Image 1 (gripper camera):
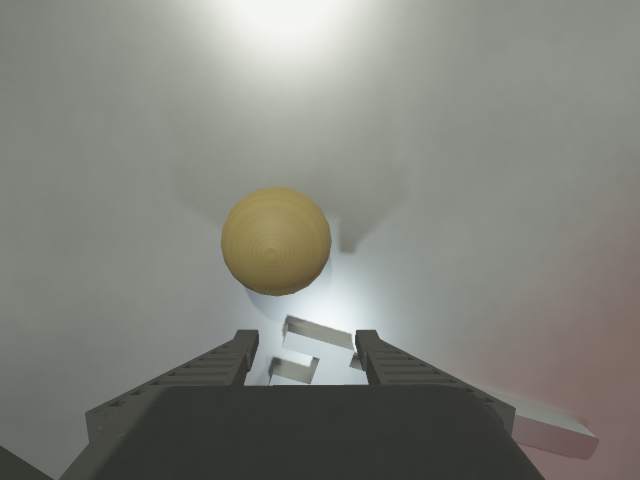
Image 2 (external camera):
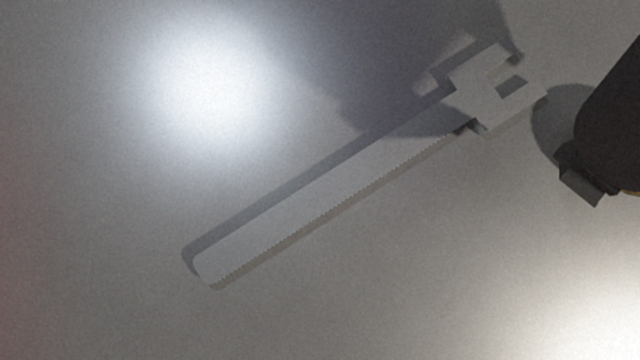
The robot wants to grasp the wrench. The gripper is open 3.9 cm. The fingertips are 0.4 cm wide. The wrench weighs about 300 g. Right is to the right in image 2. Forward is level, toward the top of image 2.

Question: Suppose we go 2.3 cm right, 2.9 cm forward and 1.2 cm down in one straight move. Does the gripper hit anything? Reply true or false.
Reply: false
